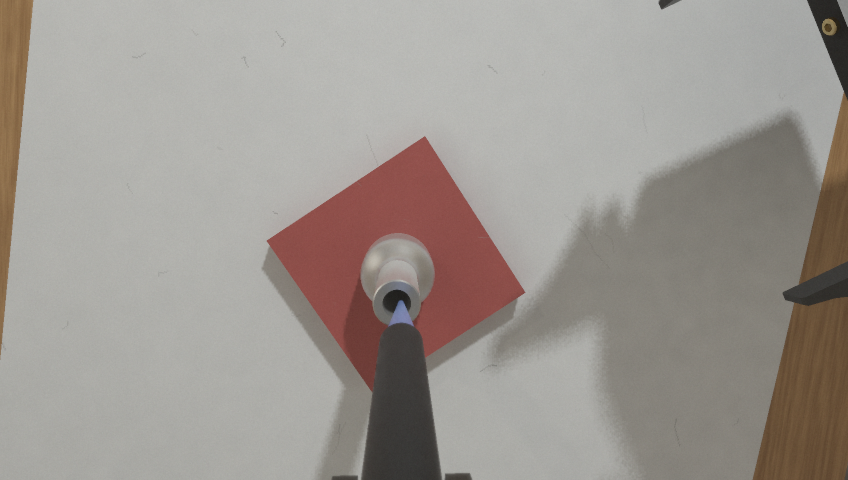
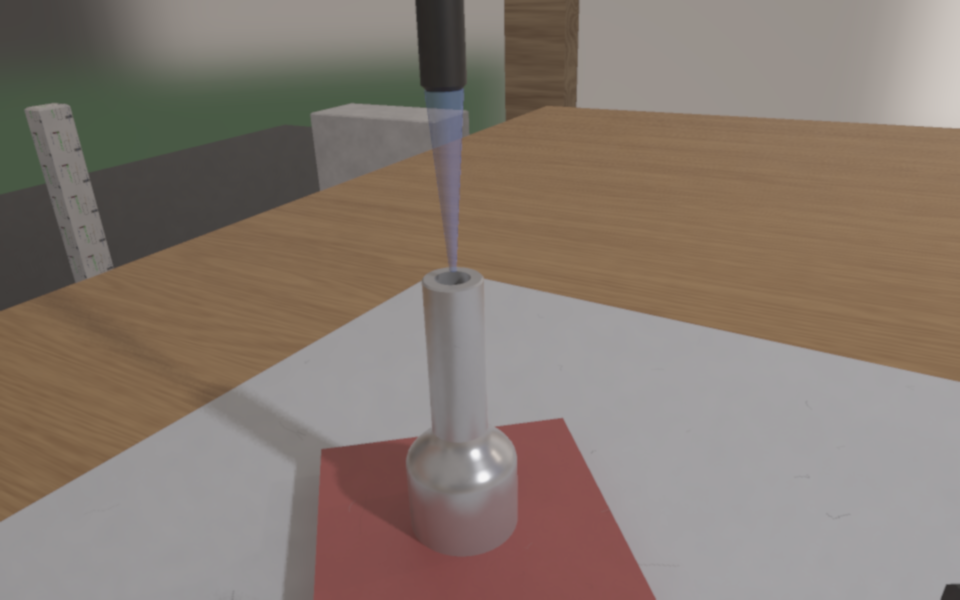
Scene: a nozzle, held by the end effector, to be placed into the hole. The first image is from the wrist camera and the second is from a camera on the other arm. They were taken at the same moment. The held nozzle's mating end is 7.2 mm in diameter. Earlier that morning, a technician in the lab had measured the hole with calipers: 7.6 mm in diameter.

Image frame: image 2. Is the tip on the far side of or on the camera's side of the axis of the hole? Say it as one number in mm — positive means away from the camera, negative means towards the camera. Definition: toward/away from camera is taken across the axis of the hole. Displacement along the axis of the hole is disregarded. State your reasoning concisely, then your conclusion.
Image 2: tip at (452, 270), hole at (452, 278)
Image 1: tip at (401, 302), hole at (396, 303)
Let g be the gap along the axis, d the offset away from image 2's camera, and s the offset to the right in image 2
s ≈ 0.1 mm
In image 2 it looks 1.5 mm out along the axis: 0.92 g + 0.38 d = 1.5
In image 1 it looks 1.1 mm across the axis (right is positive): -0.88 d - 0.47 s = 1.1
Solving: g = 2.2 mm, d = -1.3 mm
Answer: -1.3
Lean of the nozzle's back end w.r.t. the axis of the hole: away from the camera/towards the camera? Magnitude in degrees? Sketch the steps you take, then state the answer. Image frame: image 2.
If it were straight, the nozzle would be seen about 68° from end-on
It's seen about 68° from end-on
Its back end leans 68 - 68 = 0°
Answer: 0°
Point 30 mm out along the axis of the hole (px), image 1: (395, 335)
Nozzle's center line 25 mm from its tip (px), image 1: (401, 328)
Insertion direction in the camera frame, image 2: [0.03, 0.91, 0.41]
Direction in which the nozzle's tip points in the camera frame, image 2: [0.03, 0.91, 0.41]
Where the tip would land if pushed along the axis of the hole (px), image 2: (453, 280)
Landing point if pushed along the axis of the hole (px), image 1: (400, 301)
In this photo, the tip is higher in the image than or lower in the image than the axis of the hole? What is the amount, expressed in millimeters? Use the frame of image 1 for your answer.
Higher, 0.7 mm
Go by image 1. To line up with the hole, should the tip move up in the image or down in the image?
Down
